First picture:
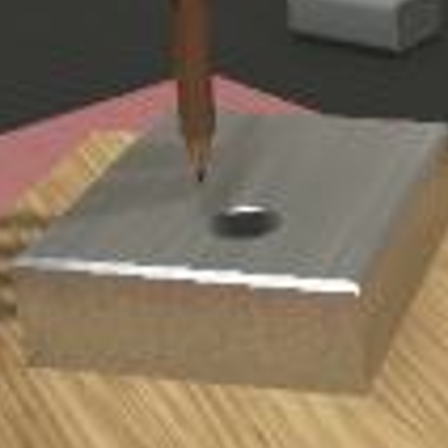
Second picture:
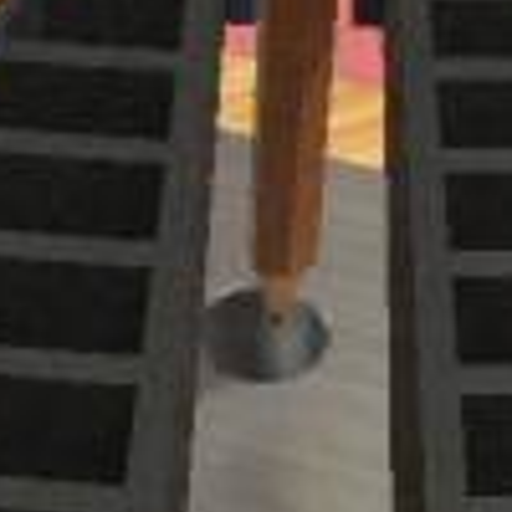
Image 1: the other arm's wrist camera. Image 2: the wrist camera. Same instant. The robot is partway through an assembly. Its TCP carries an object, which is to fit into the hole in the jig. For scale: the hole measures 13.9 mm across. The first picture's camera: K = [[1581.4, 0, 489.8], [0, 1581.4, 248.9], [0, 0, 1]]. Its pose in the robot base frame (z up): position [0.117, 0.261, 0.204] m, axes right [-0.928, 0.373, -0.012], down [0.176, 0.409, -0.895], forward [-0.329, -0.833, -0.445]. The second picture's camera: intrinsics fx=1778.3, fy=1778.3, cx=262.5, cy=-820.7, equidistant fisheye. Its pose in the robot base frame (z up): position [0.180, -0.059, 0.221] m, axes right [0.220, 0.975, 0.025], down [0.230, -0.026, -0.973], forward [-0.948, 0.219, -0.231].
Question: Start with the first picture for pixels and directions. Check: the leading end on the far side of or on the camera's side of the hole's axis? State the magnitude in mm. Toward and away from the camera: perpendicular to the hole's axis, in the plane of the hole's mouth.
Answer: camera's side, 1 mm

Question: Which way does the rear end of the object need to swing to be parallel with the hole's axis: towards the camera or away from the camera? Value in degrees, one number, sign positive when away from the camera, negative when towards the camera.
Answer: 0.8

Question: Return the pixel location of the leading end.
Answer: (201, 182)

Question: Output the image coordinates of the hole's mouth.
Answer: (244, 223)

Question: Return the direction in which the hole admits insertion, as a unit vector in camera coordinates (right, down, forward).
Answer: [0.01, 0.90, 0.45]

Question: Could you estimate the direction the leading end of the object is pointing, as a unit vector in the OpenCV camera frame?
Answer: [-0.02, 0.89, 0.45]

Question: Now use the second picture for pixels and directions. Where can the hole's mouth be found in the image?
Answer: (261, 330)

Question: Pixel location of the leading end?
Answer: (276, 325)

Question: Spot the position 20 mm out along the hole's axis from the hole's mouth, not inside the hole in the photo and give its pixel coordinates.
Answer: (266, 208)

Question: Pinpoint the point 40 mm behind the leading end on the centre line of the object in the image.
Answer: (296, 28)

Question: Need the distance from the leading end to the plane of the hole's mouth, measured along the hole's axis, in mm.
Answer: 10 mm

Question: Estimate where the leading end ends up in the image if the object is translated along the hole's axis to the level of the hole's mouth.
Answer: (273, 384)

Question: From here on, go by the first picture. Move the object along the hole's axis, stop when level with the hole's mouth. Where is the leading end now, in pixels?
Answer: (206, 228)
